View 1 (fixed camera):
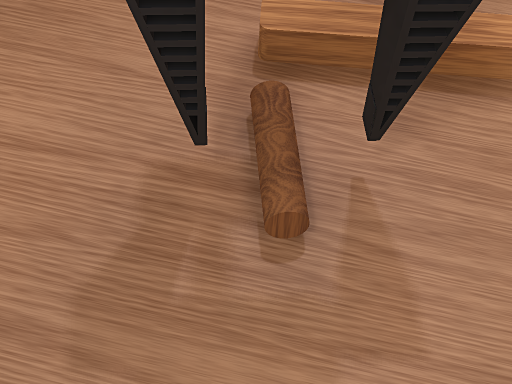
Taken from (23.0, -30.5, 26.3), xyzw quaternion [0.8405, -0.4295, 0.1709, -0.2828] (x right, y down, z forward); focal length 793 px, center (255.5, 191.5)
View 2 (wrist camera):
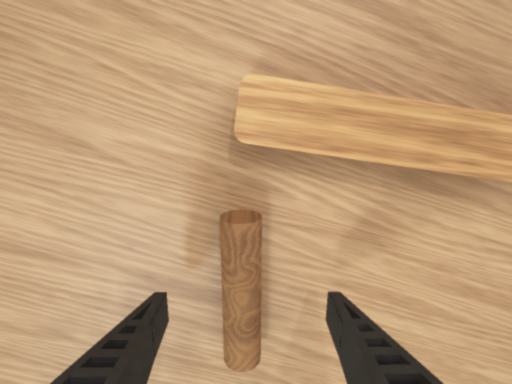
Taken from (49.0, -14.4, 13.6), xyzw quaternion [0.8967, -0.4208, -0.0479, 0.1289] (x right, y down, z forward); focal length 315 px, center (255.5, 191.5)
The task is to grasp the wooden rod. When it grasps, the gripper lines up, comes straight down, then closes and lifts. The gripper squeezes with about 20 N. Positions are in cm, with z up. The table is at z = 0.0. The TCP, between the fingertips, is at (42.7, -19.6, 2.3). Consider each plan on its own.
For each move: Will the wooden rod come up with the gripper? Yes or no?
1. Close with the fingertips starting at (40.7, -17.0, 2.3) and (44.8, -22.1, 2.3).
No
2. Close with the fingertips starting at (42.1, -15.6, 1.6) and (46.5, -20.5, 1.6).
No
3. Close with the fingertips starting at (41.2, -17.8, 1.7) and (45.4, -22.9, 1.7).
No
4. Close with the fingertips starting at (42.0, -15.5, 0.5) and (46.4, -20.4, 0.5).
Yes
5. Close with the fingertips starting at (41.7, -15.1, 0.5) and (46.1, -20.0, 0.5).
Yes
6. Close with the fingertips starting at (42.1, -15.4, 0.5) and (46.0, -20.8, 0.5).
Yes
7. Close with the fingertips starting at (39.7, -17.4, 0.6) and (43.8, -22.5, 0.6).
Yes
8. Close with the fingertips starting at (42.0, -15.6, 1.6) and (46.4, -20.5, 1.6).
No
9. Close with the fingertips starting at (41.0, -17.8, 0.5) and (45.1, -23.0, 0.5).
Yes
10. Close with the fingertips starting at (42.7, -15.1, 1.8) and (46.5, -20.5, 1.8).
No
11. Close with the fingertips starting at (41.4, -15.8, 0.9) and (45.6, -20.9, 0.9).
Yes
